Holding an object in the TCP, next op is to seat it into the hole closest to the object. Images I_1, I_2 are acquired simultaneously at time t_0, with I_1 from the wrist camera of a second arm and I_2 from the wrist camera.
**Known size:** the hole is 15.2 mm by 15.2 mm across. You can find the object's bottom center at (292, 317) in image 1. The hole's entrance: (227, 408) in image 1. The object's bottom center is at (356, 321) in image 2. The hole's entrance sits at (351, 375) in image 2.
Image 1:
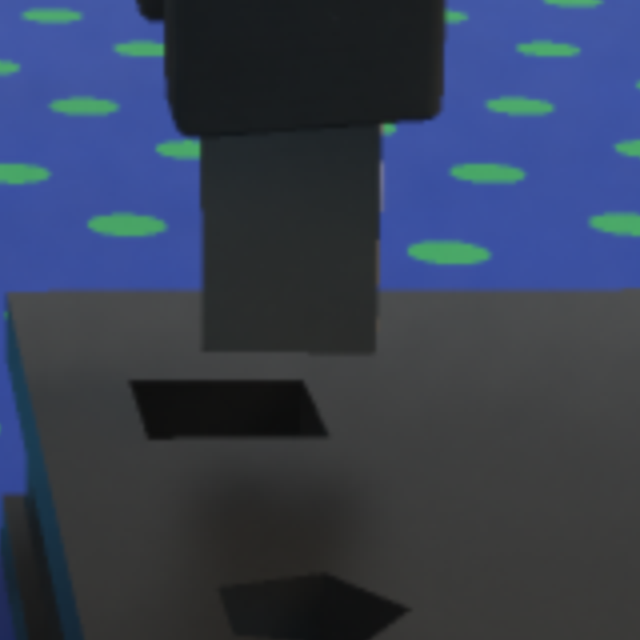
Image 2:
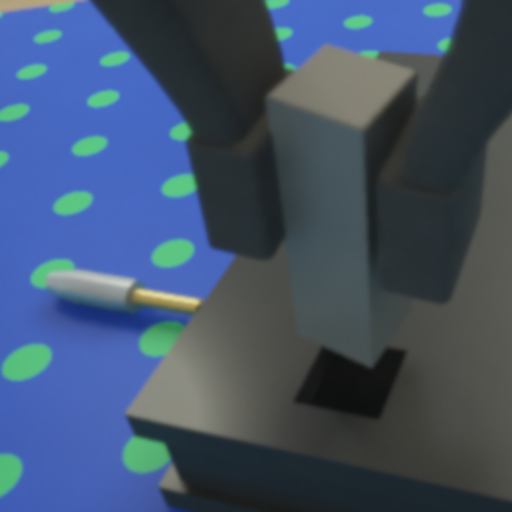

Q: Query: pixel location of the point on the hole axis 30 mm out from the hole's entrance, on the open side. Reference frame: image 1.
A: (248, 49)

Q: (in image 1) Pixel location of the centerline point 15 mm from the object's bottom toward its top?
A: (293, 146)

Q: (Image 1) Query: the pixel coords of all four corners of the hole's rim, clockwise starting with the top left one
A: (128, 380), (302, 379), (331, 438), (147, 439)

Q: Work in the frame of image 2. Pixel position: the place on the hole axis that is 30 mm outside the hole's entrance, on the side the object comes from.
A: (324, 238)

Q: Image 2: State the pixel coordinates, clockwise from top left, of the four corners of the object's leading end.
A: (342, 278), (413, 308), (371, 369), (297, 335)

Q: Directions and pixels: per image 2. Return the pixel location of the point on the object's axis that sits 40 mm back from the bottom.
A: (345, 133)

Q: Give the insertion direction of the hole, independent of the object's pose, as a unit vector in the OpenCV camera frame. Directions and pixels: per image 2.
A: [0.10, 0.79, 0.60]

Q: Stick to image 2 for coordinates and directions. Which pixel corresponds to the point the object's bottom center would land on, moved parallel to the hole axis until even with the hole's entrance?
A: (362, 354)

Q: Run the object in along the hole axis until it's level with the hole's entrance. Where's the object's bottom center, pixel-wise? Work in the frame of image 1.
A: (286, 408)

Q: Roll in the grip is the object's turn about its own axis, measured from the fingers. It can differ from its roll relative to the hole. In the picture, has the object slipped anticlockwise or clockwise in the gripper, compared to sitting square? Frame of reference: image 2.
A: clockwise

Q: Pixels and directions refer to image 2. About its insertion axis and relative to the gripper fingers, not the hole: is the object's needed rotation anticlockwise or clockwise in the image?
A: anticlockwise

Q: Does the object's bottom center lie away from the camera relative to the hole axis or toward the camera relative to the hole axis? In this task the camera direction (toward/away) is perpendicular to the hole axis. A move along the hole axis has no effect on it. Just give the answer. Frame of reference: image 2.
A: away

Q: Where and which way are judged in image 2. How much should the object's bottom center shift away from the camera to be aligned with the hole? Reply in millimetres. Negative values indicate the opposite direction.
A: -4

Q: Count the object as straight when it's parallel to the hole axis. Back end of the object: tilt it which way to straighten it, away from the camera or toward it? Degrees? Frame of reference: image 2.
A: Away from the camera, 7°

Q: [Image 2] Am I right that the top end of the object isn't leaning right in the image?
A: No

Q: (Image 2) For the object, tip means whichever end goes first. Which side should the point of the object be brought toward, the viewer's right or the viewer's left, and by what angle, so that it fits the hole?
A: The viewer's right, 4°

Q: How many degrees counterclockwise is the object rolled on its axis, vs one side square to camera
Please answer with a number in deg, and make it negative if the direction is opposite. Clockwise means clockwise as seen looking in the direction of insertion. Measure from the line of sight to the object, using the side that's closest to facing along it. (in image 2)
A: -33

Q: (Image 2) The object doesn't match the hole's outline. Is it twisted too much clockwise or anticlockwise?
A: clockwise

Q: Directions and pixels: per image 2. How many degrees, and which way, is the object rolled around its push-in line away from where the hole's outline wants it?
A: 11° clockwise.

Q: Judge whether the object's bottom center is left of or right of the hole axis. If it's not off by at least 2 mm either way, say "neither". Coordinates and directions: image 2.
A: right

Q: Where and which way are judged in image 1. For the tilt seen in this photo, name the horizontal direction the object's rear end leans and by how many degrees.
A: Left, 3°

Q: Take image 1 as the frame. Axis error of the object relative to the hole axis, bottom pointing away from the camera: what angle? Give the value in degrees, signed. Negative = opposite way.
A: 8

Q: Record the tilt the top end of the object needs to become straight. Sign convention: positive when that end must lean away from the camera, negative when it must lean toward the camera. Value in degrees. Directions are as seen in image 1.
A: 8°
